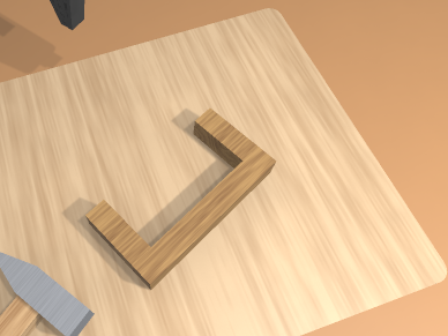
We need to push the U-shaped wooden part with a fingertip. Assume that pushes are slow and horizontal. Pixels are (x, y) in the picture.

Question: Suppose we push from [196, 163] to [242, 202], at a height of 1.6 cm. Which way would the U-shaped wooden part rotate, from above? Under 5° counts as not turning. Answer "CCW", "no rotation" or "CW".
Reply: CW
